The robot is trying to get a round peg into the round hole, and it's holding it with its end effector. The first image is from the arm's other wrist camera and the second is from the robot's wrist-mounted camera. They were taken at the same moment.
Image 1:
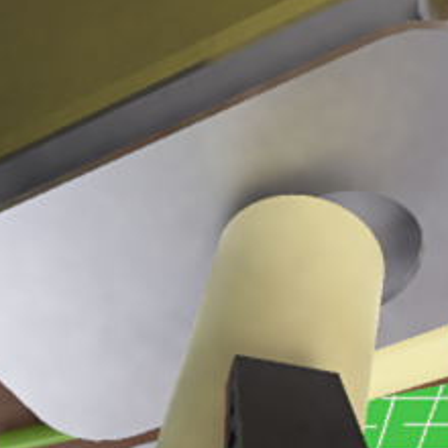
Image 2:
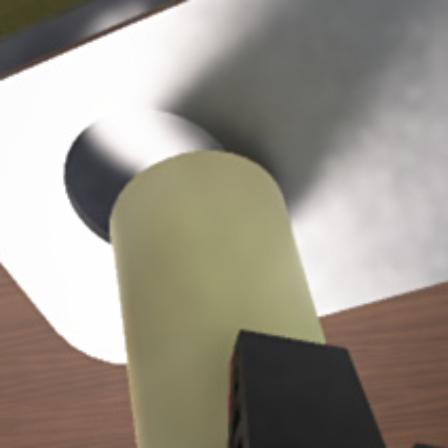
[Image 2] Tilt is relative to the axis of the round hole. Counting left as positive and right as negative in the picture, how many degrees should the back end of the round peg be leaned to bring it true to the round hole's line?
14°
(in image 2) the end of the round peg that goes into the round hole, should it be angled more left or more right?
right
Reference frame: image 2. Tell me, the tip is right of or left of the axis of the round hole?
right
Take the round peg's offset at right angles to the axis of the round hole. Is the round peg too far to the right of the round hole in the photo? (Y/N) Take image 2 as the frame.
Y
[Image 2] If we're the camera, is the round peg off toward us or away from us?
away from us
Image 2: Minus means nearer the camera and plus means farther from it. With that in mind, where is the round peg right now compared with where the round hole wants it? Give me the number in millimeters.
+1 mm
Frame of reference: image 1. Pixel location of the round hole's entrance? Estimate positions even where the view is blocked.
(341, 259)
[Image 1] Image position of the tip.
(299, 267)
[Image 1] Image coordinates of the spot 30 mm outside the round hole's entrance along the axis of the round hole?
(366, 389)
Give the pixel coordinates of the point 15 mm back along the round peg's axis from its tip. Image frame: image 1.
(286, 327)
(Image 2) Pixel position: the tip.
(198, 225)
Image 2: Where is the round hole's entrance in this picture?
(151, 189)
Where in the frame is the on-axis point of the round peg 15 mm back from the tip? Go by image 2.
(212, 291)
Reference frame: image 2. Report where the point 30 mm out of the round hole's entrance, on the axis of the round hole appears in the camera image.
(122, 319)
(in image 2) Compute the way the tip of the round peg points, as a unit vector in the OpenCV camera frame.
[-0.17, -0.80, 0.58]
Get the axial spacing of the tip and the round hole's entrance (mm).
5
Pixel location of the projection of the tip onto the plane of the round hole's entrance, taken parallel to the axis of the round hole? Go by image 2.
(201, 206)
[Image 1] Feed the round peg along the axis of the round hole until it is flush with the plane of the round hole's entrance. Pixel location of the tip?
(296, 248)
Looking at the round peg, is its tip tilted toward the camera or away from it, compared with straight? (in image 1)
away
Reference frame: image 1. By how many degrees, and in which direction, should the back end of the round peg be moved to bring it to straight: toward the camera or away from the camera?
6°, away from the camera
